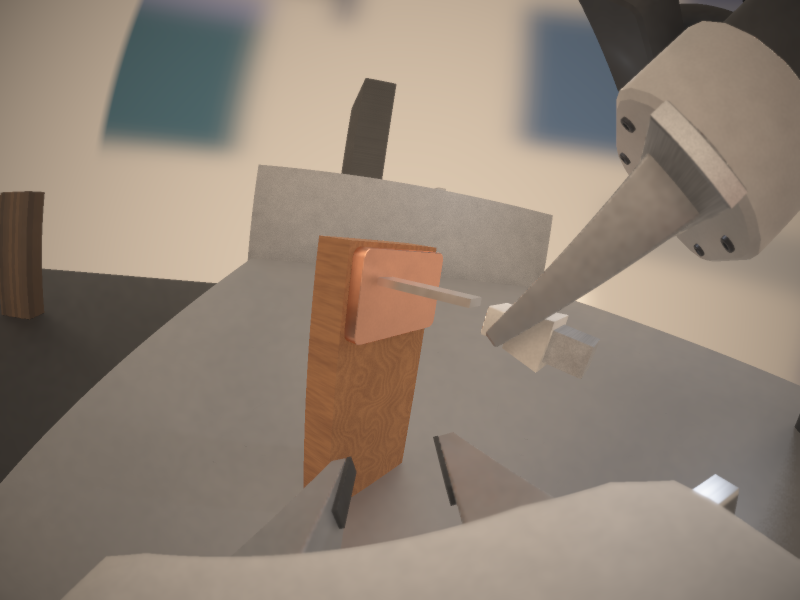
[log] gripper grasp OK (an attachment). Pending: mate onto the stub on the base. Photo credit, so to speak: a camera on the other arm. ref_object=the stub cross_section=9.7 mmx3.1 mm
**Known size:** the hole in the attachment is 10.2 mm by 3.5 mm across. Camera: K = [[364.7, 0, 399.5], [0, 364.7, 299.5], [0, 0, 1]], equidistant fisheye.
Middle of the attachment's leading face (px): (494, 317)
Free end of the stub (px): (475, 302)
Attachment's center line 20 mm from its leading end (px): (546, 339)
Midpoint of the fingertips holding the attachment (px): (502, 333)
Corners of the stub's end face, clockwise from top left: (470, 299), (481, 297), (480, 305), (469, 308)
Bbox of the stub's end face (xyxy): [469, 297, 481, 308]
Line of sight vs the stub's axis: 69°
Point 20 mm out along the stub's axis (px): (530, 315)
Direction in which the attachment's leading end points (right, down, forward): [-0.75, -0.33, 0.57]
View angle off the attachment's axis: 70°
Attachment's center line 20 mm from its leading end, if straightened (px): (549, 331)
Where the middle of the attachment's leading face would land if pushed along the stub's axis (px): (477, 313)
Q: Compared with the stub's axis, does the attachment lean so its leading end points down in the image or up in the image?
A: Up
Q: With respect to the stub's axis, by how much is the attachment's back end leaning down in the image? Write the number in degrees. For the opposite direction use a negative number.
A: 7
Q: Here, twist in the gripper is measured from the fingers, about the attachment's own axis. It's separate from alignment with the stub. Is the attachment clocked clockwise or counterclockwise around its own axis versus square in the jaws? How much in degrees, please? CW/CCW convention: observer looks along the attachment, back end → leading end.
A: 1° counterclockwise
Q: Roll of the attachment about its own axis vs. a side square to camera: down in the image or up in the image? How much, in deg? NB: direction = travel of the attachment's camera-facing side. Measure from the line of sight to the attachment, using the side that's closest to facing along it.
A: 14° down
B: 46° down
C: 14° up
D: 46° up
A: A
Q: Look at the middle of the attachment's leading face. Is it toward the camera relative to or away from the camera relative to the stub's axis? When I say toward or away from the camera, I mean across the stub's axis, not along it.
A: Away
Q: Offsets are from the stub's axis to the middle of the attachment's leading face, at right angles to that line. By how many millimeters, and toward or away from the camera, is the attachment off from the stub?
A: 4.0 mm away from the camera.
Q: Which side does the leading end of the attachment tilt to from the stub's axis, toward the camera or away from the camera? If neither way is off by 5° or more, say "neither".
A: neither
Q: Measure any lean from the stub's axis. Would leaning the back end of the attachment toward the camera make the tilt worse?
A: Yes
